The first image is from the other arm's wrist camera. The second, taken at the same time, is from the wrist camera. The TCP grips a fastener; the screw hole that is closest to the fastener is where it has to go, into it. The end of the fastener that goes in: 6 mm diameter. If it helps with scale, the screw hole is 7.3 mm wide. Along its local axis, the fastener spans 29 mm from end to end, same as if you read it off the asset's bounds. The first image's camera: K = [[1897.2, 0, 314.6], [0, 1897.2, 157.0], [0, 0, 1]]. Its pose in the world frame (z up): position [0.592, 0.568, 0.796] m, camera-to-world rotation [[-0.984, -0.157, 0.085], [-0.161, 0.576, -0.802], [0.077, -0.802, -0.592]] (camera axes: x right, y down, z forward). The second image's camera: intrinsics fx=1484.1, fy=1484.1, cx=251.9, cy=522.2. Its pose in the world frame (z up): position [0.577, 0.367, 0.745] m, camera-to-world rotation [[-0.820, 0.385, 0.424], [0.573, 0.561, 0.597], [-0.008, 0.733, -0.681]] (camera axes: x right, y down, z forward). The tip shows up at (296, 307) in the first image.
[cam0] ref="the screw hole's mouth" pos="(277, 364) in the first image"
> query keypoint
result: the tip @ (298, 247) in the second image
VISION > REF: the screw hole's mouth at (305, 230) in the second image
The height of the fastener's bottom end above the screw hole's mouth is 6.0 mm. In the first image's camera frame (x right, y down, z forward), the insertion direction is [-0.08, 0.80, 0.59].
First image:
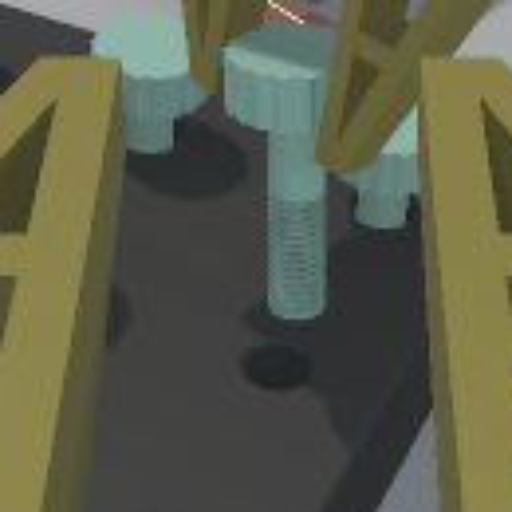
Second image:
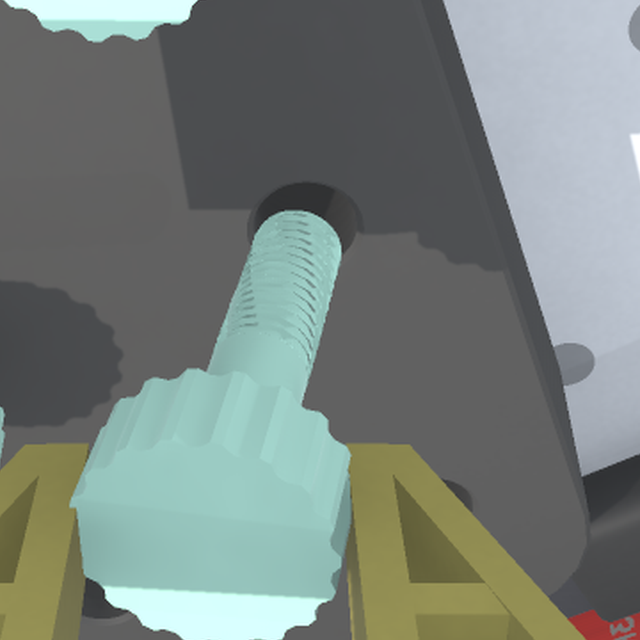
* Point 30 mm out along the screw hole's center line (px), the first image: (297, 136)
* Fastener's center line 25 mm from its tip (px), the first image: (296, 90)
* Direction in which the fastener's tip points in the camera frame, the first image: [0.00, 0.90, 0.43]
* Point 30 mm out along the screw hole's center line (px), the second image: (314, 550)
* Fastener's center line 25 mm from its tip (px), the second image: (220, 494)
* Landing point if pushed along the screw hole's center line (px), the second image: (297, 194)
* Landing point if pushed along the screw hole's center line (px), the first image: (292, 349)
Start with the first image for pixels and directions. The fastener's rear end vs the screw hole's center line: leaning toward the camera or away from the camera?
Away
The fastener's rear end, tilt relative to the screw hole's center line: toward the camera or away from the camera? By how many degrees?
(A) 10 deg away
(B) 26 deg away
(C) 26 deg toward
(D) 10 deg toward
A
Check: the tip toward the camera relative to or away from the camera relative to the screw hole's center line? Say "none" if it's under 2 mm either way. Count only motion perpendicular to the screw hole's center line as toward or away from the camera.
Away
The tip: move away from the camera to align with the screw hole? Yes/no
No
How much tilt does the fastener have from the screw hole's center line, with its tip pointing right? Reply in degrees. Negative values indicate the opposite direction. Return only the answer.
+5
